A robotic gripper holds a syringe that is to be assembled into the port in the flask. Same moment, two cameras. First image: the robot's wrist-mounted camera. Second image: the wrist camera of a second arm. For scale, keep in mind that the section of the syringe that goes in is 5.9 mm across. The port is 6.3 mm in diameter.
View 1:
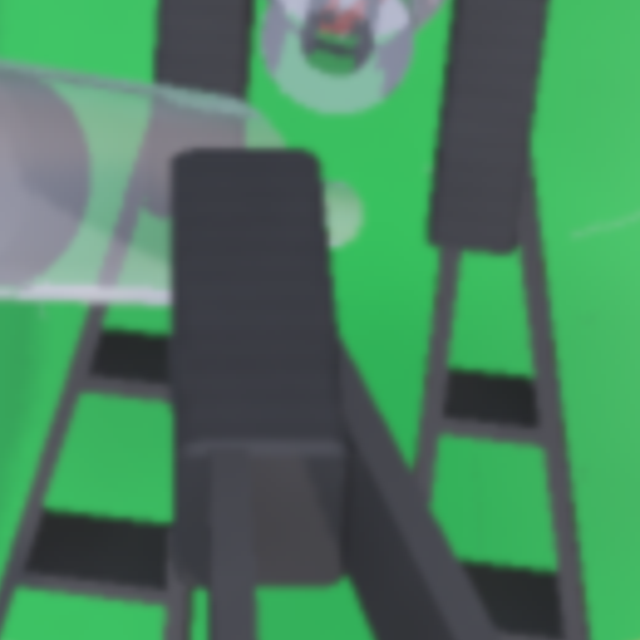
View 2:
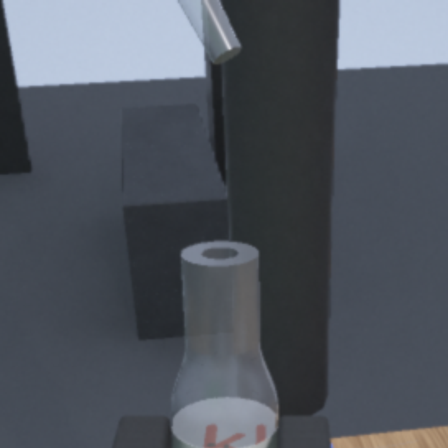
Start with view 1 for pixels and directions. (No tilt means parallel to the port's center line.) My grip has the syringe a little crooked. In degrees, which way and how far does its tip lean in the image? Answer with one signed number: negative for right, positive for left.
-30°

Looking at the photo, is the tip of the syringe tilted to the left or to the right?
To the right.
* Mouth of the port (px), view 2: x=219, y=253
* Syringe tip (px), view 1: x=334, y=213
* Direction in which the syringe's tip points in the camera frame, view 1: [0.55, 0.06, 0.84]

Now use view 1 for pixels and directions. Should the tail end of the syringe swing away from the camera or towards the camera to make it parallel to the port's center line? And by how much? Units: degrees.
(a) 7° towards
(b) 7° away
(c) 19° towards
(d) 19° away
d

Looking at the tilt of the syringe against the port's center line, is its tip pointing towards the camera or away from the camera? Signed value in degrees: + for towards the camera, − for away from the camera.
-19
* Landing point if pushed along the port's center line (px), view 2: x=232, y=259
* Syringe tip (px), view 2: x=227, y=55
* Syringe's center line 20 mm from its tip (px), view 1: x=190, y=198
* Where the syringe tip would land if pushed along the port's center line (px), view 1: x=358, y=80
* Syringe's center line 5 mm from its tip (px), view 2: x=211, y=24
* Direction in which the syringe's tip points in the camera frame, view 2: [0.47, 0.88, 0.09]
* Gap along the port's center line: 32 mm
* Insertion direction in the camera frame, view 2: [0.00, 0.89, 0.46]
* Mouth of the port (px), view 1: x=336, y=41
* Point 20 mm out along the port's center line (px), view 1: x=320, y=118

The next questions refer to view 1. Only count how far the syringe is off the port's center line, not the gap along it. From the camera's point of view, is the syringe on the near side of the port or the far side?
The far side.

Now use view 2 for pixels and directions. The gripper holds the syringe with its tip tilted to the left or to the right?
The tip is tilted to the right.

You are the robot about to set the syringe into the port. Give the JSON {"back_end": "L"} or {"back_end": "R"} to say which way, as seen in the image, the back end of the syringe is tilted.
{"back_end": "L"}
